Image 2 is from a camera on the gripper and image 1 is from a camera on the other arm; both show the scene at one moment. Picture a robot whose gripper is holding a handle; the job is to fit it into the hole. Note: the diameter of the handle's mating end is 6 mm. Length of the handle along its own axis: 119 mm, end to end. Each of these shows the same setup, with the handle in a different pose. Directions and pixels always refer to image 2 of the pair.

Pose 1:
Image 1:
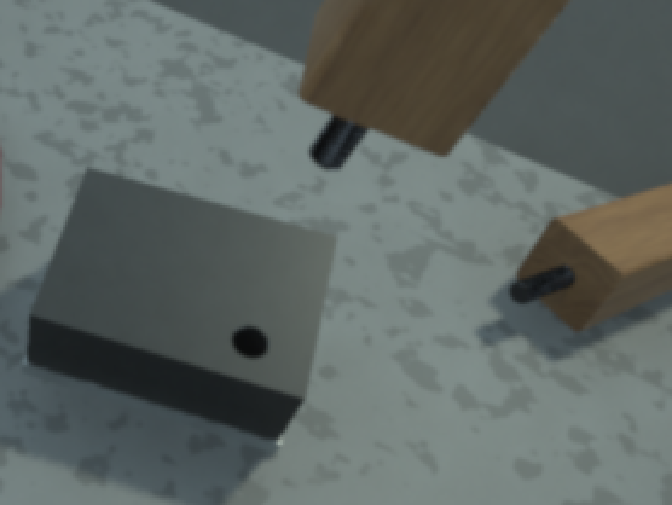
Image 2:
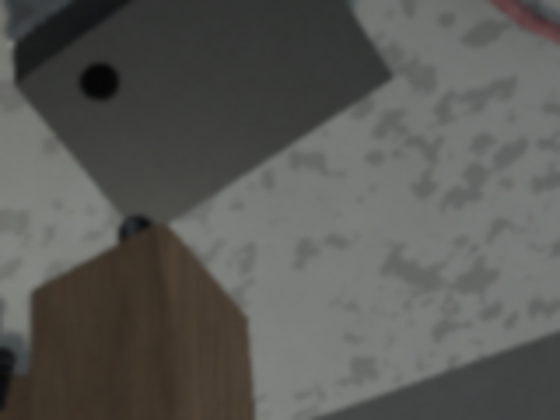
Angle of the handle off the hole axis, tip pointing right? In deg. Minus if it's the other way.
+6
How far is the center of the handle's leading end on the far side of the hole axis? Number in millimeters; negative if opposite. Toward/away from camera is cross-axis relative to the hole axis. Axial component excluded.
-1.1
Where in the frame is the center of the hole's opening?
(99, 82)
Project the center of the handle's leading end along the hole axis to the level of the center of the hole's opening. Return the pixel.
(105, 75)
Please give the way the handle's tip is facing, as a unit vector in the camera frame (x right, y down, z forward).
[0.00, -0.66, 0.75]

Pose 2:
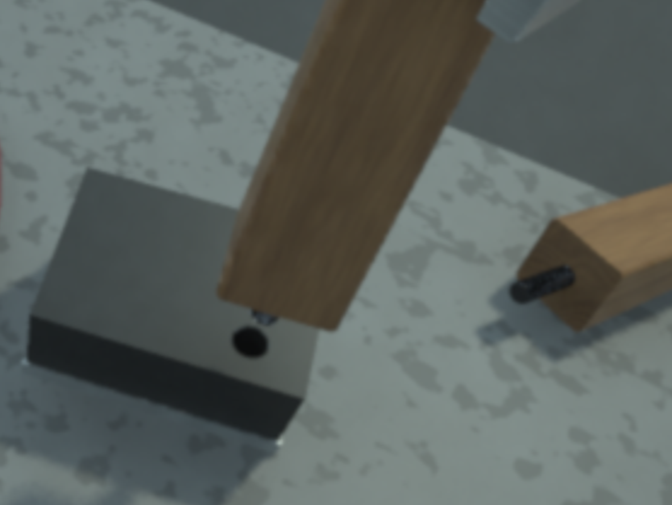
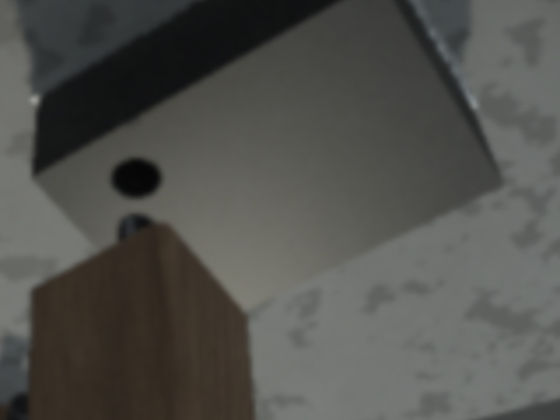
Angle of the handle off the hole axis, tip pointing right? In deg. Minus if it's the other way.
0
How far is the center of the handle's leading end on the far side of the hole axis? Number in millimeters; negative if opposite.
+0.2
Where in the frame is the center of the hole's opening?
(136, 178)
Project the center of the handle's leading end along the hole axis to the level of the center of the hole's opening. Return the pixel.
(135, 180)
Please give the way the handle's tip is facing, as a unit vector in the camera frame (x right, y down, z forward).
[0.00, -0.66, 0.75]

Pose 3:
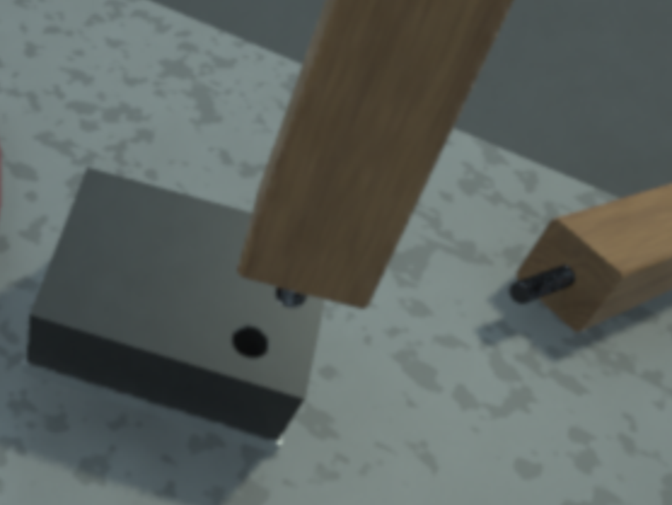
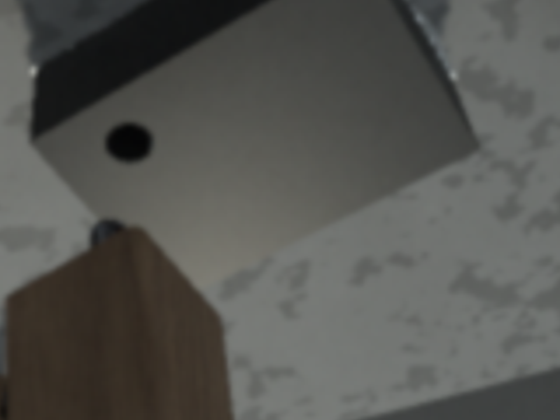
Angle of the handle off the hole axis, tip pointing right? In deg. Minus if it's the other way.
-2
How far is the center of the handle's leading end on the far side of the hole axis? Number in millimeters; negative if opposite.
-0.1
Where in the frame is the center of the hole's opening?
(129, 143)
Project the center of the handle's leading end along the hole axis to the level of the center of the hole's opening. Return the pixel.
(108, 143)
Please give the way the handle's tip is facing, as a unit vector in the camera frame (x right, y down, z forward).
[-0.04, -0.66, 0.75]
